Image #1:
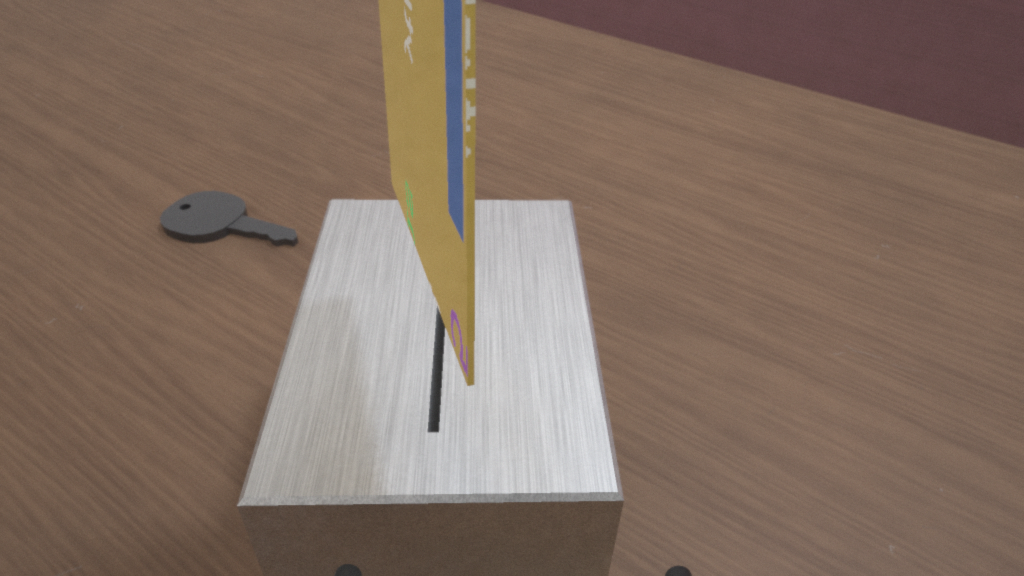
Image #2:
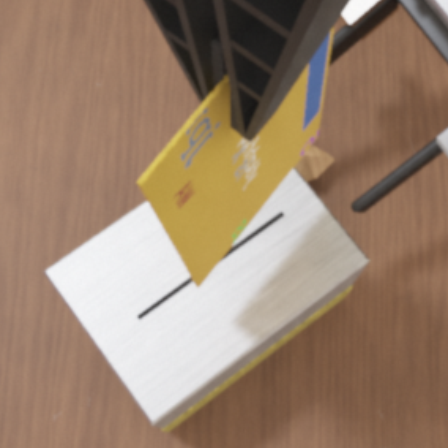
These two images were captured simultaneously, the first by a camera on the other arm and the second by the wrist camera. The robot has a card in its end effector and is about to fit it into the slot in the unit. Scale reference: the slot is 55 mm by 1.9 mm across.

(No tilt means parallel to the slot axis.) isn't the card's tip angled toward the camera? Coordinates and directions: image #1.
yes
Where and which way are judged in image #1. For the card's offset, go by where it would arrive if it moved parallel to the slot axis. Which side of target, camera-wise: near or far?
Near.
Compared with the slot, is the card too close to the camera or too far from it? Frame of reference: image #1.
Too close
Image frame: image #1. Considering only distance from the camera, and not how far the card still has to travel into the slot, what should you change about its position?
Move it farther from the camera
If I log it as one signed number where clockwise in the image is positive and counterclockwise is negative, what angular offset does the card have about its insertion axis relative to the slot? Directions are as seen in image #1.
-15°
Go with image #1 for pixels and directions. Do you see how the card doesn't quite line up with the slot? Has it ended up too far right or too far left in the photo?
It's ended up too far left.
